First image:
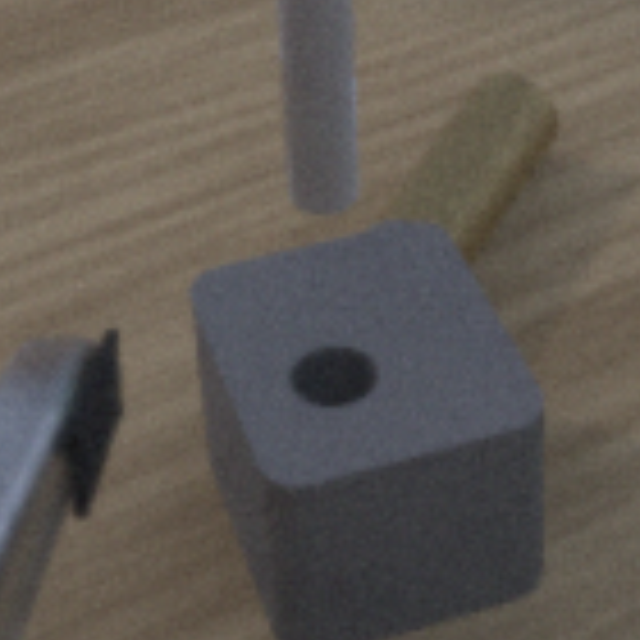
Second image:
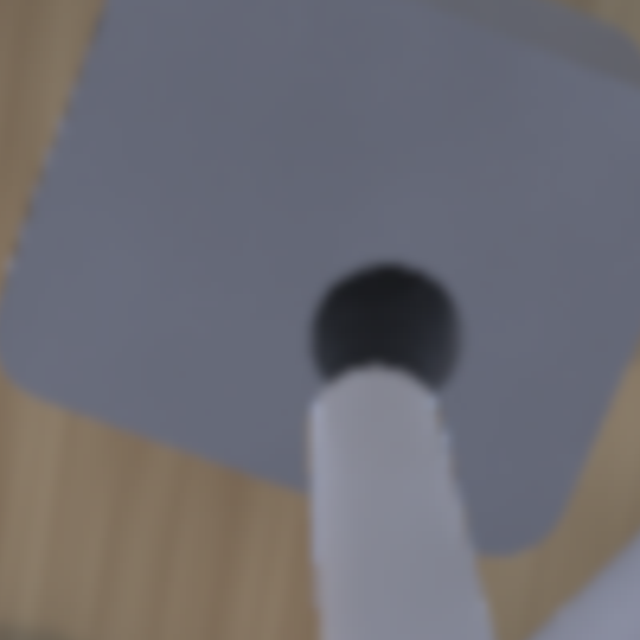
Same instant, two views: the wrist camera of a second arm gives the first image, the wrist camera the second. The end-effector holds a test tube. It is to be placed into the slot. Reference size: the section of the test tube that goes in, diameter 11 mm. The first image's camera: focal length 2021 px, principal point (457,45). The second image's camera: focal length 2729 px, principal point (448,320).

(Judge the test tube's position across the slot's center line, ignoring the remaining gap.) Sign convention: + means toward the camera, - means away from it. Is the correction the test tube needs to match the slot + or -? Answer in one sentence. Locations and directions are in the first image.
The correction is +.

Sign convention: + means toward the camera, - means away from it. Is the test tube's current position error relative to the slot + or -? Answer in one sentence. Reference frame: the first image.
The error is -.
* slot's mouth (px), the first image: (334,376)
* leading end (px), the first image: (323,196)
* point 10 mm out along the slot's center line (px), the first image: (330,328)
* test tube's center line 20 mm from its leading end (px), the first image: (318,87)
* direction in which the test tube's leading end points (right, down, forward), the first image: [0.00, 0.85, 0.53]
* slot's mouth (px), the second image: (386,337)
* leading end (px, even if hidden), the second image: (374,431)
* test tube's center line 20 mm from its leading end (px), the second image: (387,513)
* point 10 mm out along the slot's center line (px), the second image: (392,370)
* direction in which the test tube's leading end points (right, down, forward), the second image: [-0.07, -0.26, 0.96]
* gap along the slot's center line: 33.6 mm
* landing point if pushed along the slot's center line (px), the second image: (357,314)
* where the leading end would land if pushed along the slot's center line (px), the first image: (334,361)

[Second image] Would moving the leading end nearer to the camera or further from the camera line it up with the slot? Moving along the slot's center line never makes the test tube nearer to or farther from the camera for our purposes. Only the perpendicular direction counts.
further

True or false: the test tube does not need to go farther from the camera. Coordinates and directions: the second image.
False

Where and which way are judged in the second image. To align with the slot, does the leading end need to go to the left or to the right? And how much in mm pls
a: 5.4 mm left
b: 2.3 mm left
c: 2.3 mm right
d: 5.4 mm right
c
